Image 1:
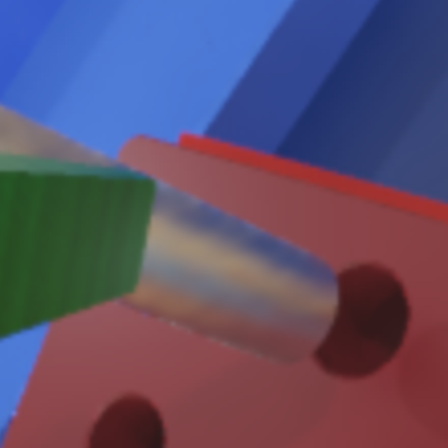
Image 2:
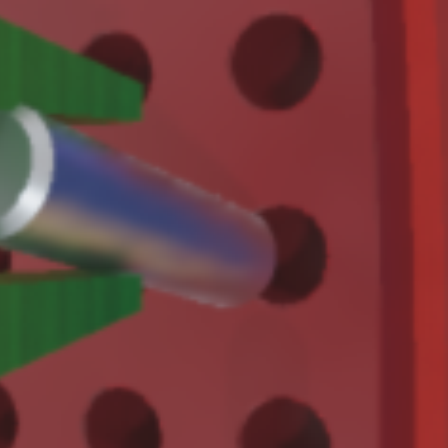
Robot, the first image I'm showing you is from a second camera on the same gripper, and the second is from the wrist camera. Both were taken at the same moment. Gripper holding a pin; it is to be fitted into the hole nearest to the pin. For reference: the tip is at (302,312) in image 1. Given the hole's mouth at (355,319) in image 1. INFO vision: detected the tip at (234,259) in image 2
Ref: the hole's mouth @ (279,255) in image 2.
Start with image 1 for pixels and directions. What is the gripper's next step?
Swing the pin's rear end 12° closer to the camera, pivoting on its tip. Shift the pin 1.7 mm up in the image. Then guide it straight in.
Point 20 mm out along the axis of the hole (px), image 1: (264,280)
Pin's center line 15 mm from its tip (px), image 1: (207,272)
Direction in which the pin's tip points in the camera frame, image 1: [0.75, 0.35, 0.56]
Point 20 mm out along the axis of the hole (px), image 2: (215,263)
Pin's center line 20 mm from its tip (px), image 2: (161,232)
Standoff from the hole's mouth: 11.1 mm
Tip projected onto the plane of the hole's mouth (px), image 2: (268,255)
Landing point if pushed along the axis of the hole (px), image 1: (350,332)
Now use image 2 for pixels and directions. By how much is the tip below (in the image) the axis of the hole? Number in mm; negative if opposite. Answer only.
-0.2
